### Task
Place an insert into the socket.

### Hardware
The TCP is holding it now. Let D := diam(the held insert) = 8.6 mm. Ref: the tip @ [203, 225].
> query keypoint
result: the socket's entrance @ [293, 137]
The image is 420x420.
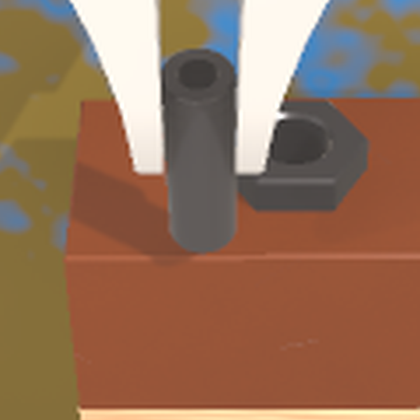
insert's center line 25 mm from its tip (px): [198, 96]
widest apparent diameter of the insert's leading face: 67 px
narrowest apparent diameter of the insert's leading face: 53 px
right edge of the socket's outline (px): [330, 138]
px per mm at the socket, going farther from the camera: 4.6
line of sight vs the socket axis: 51°
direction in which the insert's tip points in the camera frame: [0.02, 0.58, 0.81]
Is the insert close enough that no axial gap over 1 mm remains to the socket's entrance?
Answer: yes
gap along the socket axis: 1 mm
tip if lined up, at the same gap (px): [293, 132]
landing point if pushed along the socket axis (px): [203, 231]
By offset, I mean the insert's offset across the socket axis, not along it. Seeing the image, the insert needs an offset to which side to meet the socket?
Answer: The right
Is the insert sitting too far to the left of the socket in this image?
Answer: Yes
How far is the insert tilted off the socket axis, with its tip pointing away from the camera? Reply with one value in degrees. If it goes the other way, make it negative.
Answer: 11
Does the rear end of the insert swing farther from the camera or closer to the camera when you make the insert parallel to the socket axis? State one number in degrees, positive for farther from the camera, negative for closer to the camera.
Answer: 11
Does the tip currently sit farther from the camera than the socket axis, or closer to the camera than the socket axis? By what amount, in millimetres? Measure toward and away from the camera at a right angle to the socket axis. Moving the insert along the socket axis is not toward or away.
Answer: closer, 19 mm
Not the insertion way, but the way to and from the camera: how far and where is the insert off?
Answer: 19 mm too close to the camera
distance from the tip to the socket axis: 23 mm
